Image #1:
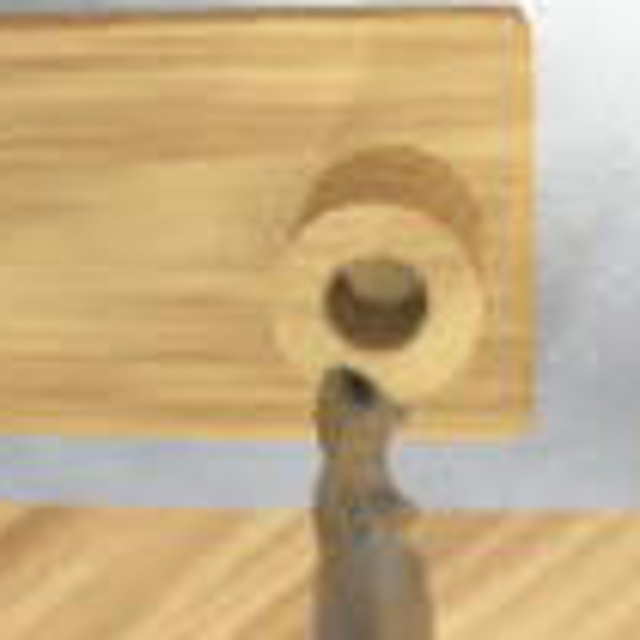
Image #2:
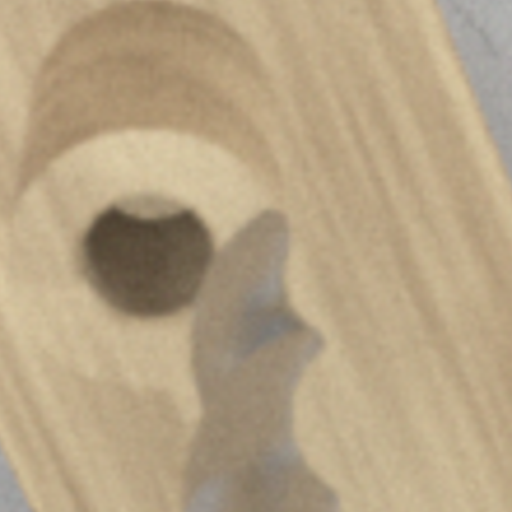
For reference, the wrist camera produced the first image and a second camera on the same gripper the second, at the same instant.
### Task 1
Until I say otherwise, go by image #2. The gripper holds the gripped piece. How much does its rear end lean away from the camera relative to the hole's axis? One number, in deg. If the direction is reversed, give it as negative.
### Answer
-5
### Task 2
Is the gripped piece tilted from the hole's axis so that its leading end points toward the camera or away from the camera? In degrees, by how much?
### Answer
5° away
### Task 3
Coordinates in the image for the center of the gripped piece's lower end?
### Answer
(256, 264)
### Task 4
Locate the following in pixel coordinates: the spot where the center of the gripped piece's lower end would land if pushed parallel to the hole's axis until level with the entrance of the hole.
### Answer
(254, 238)
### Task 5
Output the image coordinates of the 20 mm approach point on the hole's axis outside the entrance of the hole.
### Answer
(144, 401)
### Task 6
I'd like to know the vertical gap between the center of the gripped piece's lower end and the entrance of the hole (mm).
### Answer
4
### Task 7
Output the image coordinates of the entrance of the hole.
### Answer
(148, 261)
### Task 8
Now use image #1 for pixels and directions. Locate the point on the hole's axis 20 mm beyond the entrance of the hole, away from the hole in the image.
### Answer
(360, 375)
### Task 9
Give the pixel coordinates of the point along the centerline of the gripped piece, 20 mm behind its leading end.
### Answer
(365, 479)
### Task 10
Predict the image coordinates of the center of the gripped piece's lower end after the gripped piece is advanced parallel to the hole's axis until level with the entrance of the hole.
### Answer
(364, 381)
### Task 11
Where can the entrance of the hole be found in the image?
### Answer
(375, 306)
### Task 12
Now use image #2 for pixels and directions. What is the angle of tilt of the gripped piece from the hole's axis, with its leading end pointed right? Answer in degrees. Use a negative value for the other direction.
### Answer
1
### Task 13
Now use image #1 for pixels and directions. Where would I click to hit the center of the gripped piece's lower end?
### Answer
(361, 396)
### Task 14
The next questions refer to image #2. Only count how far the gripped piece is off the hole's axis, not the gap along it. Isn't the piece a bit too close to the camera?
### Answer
Yes
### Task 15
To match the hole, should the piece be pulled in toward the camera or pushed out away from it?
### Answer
Pushed out
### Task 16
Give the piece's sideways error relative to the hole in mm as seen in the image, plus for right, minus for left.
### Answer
+8 mm
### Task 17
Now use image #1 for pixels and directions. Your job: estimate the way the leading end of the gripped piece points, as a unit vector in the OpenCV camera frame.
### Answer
[0.04, -0.20, 0.98]
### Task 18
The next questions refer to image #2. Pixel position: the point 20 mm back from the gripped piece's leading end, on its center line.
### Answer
(259, 385)
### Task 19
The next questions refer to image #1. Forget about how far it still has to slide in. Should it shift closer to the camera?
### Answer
Yes
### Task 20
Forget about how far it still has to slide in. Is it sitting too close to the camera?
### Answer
No
